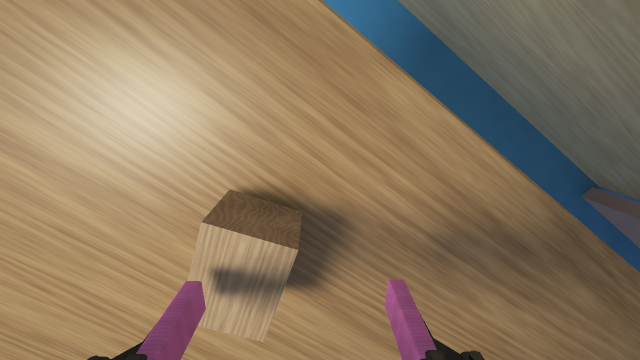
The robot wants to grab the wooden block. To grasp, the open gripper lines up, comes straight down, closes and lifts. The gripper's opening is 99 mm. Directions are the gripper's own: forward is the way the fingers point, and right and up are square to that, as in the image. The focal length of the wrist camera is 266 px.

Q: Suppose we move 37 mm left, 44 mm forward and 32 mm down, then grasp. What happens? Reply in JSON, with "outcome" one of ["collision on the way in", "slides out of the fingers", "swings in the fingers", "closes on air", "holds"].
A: {"outcome": "holds"}
